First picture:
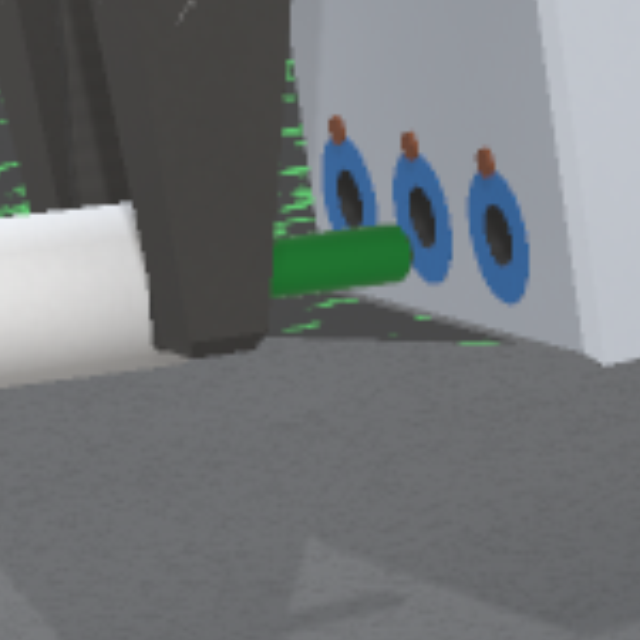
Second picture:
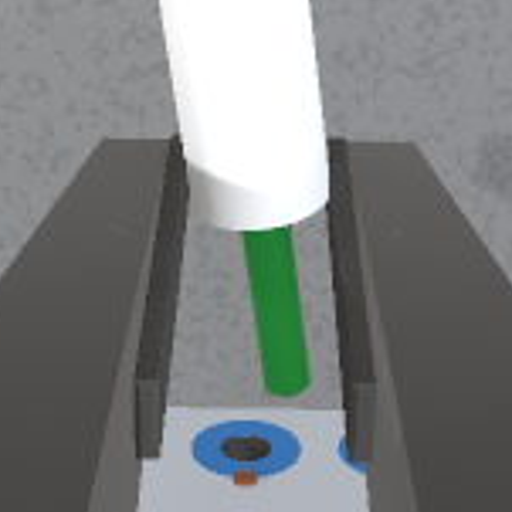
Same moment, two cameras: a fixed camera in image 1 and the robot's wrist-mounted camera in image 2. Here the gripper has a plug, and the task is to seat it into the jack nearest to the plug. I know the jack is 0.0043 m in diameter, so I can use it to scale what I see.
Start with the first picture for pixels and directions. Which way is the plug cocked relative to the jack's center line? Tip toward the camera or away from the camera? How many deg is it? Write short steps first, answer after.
If it were straight, the plug would be seen about 68° from end-on
It's seen about 59° from end-on
Its tail end leans 68 - 59 = 9° toward the camera, so its tip points away from the camera
Answer: Away, 9 degrees

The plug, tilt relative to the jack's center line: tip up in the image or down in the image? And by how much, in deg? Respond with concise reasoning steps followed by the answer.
Tip at (402, 252)
20 mm back along its center line: (142, 285)
If it were straight, that would be at (127, 312)
The difference has a component of 23.7 px up in the image
At about 15.31 px/mm, that's 23.7 / 15.31 = 1.5 mm
Its tail end leans asin(1.5 / 20) = 4° that way, so its tip points down in the image
Answer: Down, 4 degrees

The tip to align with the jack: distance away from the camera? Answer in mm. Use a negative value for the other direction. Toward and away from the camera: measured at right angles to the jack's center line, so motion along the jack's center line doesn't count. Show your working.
The first picture: tip at (402, 252), jack at (498, 235)
The second picture: tip at (288, 387), jack at (245, 448)
Let g be the gap along the axis, d the offset away from the first picture's camera, and s the offset downward in the first picture
s ≈ -0.3 mm
In the first picture it looks 6.5 mm out along the axis: 0.92 g + 0.39 d = 6.5
In the second picture it looks 3.5 mm across the axis (right is positive): 0.98 d - 0.18 s = 3.5
Solving: g = 5.6 mm, d = 3.5 mm
Answer: -3.5
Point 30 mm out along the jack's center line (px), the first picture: (84, 326)
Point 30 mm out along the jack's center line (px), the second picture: (249, 108)
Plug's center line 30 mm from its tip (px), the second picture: (241, 54)
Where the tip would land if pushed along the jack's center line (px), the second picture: (287, 446)
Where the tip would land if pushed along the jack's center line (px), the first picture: (477, 235)
